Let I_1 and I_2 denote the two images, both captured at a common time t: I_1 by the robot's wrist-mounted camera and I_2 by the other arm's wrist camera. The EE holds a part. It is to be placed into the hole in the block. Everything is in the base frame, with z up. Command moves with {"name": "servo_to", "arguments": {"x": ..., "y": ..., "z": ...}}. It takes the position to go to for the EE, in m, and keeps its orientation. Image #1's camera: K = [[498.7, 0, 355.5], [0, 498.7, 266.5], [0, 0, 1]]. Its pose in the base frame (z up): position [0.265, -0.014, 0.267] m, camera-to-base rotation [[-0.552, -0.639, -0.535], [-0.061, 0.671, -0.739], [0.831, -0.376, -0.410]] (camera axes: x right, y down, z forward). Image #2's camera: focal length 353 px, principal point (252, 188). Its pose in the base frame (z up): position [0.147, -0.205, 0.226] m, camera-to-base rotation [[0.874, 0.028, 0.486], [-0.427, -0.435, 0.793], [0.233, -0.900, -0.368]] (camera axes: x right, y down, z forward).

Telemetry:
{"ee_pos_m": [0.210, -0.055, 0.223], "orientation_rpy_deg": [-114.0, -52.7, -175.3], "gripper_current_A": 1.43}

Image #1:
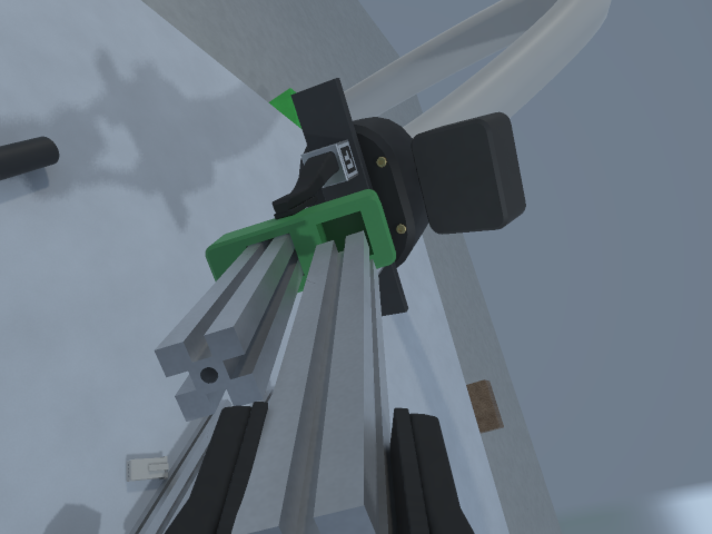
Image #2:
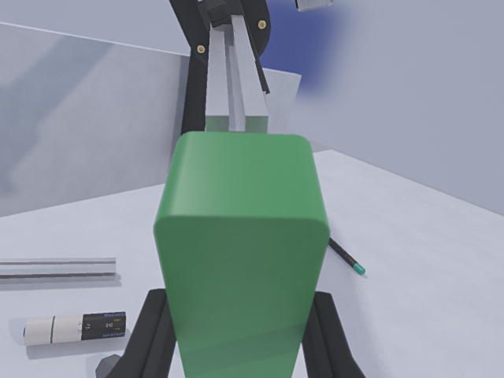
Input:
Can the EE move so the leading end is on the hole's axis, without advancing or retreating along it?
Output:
{"name": "servo_to", "arguments": {"x": 0.213, "y": -0.056, "z": 0.224}}
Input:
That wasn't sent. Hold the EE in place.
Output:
{"name": "servo_to", "arguments": {"x": 0.210, "y": -0.055, "z": 0.223}}
